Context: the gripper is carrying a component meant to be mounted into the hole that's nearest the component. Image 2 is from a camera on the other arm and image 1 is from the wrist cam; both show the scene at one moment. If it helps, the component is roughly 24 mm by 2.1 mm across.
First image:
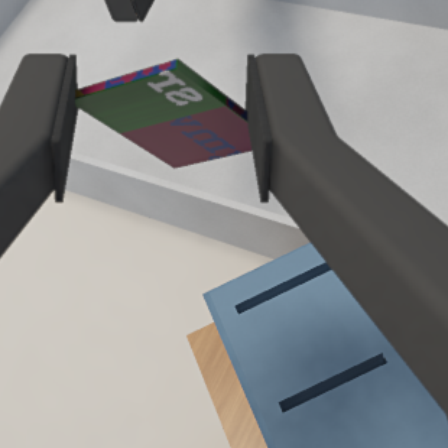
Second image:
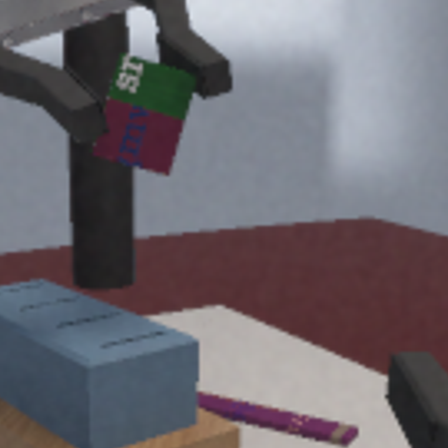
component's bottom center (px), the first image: (225, 152)
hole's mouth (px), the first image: (284, 287)
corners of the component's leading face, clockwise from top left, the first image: (175, 159), (279, 135), (279, 145), (174, 169)
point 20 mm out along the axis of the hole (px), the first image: (263, 240)
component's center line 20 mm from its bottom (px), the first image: (162, 109)
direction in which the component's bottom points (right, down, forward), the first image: [0.60, 0.42, 0.68]
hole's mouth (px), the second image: (134, 339)
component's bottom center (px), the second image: (129, 165)
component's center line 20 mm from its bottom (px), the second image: (148, 101)
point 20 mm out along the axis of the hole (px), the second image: (134, 275)
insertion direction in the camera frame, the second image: [-0.01, 0.93, 0.36]
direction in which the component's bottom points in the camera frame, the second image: [-0.27, 0.96, 0.11]
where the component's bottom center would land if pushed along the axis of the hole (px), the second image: (131, 337)
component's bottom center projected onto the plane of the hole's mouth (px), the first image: (287, 293)
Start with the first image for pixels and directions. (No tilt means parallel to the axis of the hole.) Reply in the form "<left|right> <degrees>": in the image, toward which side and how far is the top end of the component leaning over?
left 20.8
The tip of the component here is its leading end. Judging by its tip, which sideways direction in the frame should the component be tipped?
Left
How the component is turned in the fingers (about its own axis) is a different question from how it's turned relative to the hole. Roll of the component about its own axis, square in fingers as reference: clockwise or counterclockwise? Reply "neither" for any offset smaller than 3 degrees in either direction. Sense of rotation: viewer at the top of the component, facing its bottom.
clockwise
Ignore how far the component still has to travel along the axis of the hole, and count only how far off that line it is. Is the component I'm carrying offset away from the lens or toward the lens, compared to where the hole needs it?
It's offset toward the lens.
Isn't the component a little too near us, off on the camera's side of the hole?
Yes
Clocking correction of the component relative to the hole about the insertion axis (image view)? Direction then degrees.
CCW 29.9 deg
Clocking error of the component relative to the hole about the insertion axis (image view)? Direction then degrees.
CW 29.9 deg
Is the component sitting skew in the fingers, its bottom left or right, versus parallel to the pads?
right
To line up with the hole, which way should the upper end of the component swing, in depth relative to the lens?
Away from the lens
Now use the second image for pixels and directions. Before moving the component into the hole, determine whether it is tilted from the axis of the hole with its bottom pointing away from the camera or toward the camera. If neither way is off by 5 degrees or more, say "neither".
toward
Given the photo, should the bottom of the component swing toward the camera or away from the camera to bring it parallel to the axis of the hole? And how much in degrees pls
away, 14.0 degrees
